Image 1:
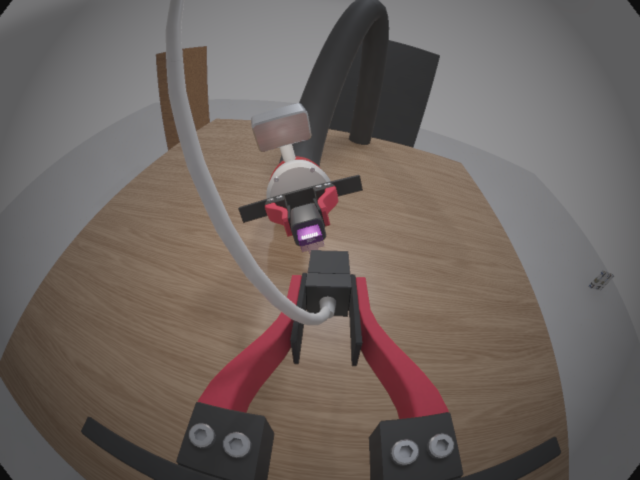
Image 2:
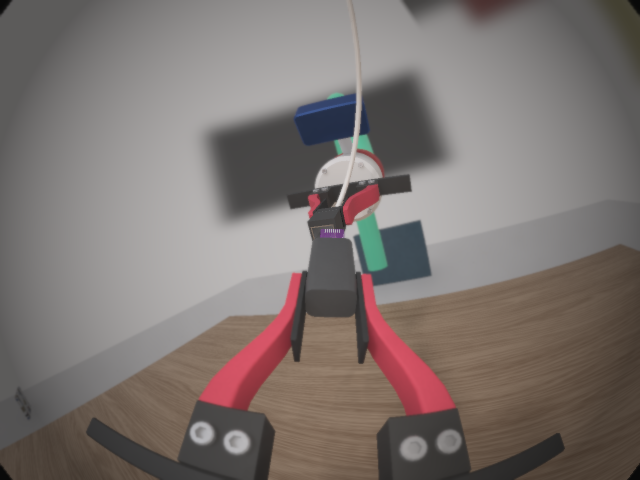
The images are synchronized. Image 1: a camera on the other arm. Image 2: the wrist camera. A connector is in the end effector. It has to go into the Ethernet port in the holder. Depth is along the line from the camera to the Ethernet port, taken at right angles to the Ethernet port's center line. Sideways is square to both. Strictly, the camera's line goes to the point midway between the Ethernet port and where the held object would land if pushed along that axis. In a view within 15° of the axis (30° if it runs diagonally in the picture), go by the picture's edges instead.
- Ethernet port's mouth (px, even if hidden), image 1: (329, 265)
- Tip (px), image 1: (311, 243)
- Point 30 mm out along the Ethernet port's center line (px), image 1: (330, 233)
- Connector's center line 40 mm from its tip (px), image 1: (305, 219)
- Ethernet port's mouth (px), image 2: (323, 232)
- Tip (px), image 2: (332, 234)
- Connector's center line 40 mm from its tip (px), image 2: (331, 286)
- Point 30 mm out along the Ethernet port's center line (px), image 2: (307, 257)
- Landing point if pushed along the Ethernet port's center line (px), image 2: (337, 225)
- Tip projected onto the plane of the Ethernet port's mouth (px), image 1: (309, 258)
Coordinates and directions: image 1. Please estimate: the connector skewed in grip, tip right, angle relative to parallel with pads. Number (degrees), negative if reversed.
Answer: 0
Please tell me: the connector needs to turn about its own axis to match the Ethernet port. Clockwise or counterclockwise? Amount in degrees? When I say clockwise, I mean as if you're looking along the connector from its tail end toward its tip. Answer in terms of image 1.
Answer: Counterclockwise, 14°
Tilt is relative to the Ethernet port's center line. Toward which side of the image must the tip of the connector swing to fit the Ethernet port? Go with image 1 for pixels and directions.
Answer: Left
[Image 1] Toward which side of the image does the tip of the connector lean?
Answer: Right
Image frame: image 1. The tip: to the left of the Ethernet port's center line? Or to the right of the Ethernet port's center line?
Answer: Left
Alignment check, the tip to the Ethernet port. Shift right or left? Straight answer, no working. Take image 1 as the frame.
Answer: Right
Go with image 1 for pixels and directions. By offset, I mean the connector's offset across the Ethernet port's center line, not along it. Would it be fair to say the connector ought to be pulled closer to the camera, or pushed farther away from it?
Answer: pushed
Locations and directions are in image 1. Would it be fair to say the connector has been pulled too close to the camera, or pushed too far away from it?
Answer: pulled
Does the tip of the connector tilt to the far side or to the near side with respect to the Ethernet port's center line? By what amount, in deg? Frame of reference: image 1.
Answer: Near side, 8°
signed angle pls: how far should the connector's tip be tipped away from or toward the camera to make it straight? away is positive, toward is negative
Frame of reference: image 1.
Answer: +8°
